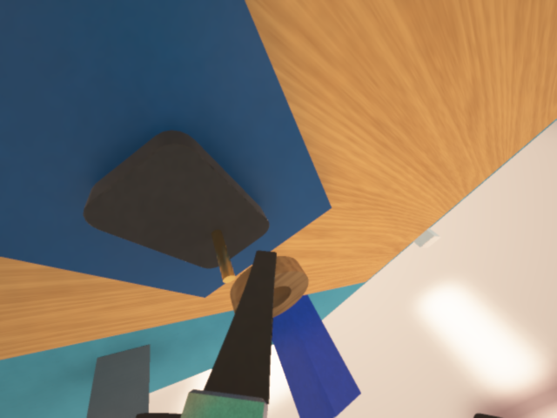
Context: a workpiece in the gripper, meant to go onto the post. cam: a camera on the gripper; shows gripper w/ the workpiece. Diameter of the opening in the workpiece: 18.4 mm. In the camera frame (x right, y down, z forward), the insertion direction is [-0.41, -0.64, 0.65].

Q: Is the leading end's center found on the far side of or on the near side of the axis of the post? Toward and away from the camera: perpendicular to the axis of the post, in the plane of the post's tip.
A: far side
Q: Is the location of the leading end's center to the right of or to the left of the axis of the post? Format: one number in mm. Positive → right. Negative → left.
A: 17.2
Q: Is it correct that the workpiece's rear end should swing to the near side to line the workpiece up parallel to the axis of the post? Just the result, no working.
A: no
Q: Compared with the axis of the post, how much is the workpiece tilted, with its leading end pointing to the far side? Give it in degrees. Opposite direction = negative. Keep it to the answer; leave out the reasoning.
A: 7
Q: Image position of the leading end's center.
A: (267, 282)
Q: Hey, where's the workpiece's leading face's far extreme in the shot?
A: (271, 299)
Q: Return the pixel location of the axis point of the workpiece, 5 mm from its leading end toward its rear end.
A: (270, 290)
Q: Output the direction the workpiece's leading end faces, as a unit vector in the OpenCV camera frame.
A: [-0.41, -0.55, 0.72]
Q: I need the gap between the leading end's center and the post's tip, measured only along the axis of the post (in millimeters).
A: 9.1 mm
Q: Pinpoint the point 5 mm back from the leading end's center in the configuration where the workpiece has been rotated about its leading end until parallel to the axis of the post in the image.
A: (270, 291)
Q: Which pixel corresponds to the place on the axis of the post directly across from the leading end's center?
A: (233, 295)
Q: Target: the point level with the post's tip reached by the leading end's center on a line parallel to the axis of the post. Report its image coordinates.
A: (260, 267)
